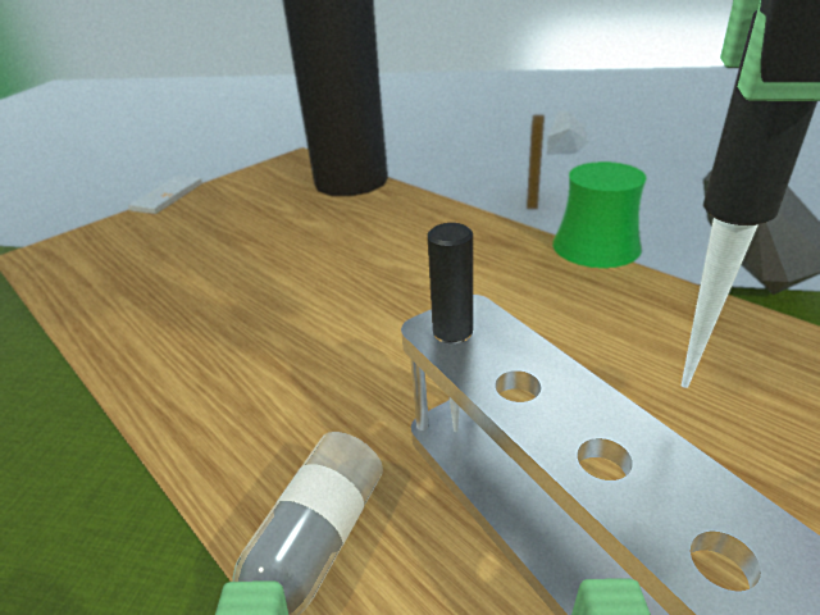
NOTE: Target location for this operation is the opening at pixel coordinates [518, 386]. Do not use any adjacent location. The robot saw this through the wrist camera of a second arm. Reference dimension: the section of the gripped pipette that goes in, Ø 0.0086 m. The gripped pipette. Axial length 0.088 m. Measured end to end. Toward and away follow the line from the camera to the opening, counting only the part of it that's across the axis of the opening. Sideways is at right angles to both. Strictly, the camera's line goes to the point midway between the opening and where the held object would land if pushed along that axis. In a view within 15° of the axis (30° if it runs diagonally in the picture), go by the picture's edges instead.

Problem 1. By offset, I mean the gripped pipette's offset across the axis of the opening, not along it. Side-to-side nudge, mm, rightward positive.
-43 mm
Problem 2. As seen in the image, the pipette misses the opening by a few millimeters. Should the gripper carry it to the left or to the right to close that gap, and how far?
To the left, 43 mm
